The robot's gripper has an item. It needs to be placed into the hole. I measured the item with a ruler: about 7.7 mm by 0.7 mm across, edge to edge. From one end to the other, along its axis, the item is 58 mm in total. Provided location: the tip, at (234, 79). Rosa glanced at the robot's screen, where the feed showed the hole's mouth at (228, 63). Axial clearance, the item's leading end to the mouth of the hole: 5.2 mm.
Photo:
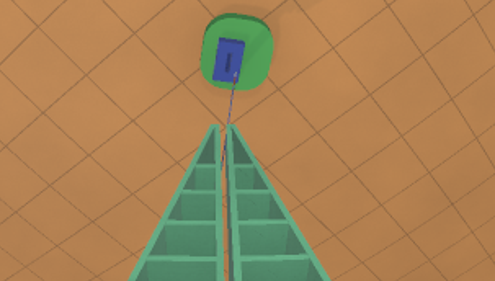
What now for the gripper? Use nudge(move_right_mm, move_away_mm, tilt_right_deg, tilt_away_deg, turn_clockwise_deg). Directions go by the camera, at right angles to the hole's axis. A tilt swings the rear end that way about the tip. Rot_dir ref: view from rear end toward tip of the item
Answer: nudge(-1.9, -5.2, 7, -5, 1)
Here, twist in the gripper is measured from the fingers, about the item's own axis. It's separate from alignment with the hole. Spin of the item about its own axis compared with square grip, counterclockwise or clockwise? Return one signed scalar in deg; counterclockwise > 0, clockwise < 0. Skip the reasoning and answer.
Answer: -6.8
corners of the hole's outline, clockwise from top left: (228, 53), (232, 53), (228, 72), (225, 72)
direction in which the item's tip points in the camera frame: [0.11, -0.47, 0.88]
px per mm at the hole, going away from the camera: 2.2
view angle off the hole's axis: 24.1 degrees
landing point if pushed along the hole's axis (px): (234, 74)
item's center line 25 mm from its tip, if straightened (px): (237, 109)
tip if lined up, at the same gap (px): (228, 68)
